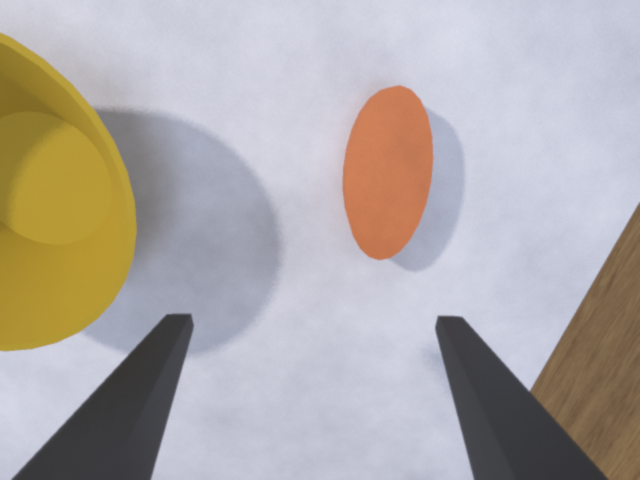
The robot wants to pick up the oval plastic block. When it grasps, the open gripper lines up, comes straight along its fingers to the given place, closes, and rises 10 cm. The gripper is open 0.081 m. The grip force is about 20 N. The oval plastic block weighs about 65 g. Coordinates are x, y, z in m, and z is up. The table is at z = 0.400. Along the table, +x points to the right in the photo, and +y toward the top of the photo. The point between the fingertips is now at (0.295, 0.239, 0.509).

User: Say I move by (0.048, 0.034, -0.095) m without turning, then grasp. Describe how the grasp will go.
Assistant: It's held firmly, and lifts cleanly.

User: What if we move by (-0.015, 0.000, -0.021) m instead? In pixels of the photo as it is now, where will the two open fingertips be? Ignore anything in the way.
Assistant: (169, 291) and (380, 293)

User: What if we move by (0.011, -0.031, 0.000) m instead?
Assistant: (232, 396) and (458, 397)

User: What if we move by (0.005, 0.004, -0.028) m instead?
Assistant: (225, 275) and (430, 277)

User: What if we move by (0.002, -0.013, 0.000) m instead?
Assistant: (202, 354) and (438, 355)

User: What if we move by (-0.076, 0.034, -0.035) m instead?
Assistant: (15, 197) and (225, 199)

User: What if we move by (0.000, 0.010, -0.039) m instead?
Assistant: (217, 250) and (412, 252)

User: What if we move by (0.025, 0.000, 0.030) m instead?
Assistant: (254, 378) and (565, 380)

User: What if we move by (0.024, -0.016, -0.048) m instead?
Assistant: (279, 297) and (455, 298)
